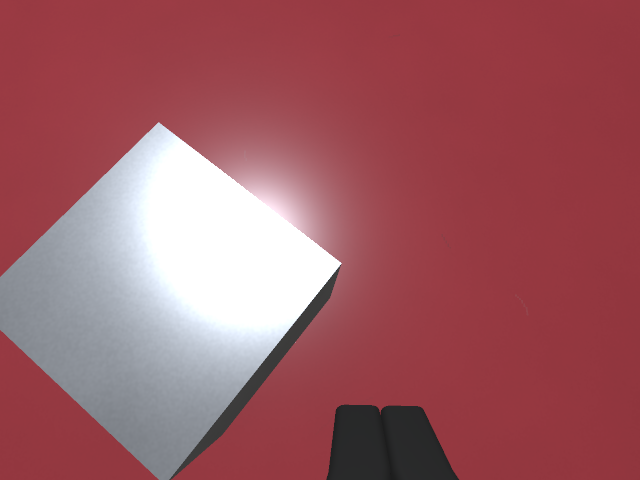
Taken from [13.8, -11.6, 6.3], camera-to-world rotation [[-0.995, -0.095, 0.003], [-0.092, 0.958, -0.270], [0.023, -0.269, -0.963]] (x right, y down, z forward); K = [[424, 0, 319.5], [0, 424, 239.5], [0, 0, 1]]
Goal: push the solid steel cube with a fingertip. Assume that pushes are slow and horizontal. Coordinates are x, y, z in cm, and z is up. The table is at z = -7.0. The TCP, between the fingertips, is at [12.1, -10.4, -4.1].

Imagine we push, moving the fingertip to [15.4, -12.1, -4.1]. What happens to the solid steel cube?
It slides along with almost no turn.

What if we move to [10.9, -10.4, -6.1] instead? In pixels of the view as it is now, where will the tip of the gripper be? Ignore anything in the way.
[410, 414]

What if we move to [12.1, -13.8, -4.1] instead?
[386, 273]
